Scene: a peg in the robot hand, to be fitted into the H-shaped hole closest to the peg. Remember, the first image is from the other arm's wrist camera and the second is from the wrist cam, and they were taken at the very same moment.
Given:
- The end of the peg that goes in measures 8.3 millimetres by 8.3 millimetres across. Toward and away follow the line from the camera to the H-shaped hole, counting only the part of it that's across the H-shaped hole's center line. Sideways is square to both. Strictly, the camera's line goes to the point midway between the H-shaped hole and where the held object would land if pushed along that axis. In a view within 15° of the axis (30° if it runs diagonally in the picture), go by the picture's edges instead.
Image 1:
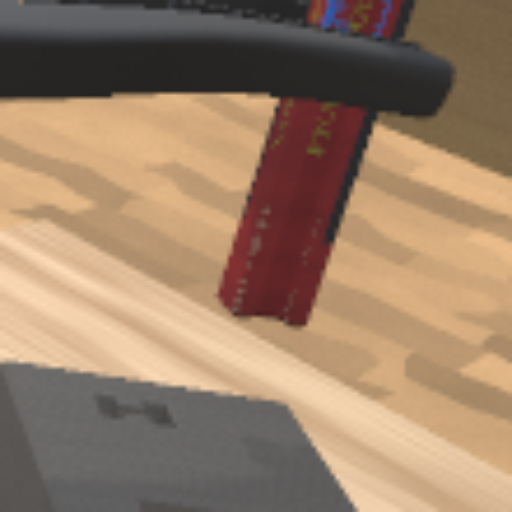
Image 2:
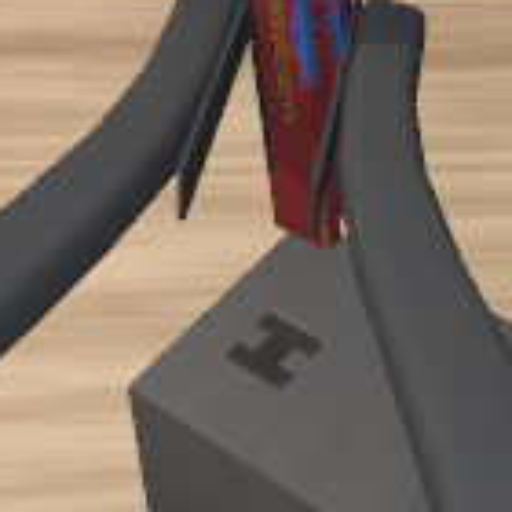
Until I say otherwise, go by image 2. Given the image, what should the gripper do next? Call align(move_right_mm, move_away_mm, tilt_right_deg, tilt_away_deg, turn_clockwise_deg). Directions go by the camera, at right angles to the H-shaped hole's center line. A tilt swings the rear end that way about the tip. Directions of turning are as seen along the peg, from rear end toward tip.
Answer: align(-6.6, -7.6, 3, -4, -2)
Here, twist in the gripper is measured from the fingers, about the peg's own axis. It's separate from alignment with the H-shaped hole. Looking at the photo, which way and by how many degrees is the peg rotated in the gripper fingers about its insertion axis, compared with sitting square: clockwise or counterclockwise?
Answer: clockwise, 31°
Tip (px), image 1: (259, 315)
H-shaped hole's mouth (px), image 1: (135, 408)
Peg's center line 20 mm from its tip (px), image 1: (318, 134)
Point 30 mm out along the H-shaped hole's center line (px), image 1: (217, 150)
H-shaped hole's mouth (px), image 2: (275, 347)
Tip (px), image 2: (323, 222)
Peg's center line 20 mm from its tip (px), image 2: (308, 88)
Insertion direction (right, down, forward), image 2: [0.00, 0.82, 0.57]
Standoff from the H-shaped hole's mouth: 12.9 mm
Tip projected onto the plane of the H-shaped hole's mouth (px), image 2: (326, 295)
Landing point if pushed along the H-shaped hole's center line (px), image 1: (223, 421)
